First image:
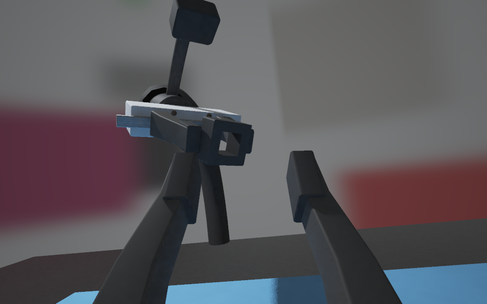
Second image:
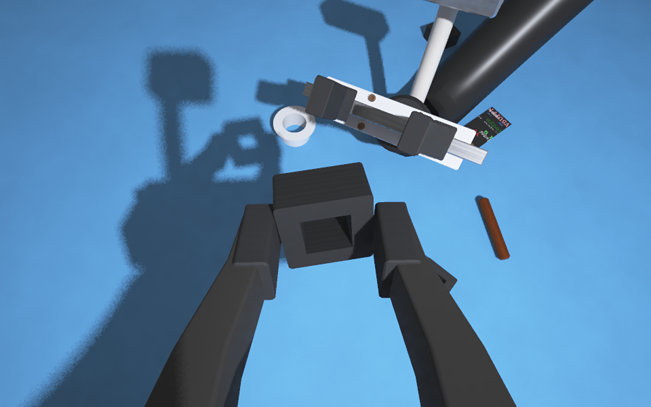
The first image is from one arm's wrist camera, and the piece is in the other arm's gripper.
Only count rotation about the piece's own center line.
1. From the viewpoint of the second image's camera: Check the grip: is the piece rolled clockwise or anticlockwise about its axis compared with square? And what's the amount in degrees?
5° anticlockwise

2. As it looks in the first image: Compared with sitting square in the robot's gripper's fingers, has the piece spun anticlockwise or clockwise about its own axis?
Clockwise

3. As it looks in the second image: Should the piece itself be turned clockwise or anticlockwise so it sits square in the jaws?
Clockwise

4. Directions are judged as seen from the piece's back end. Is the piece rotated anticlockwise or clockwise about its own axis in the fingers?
Anticlockwise
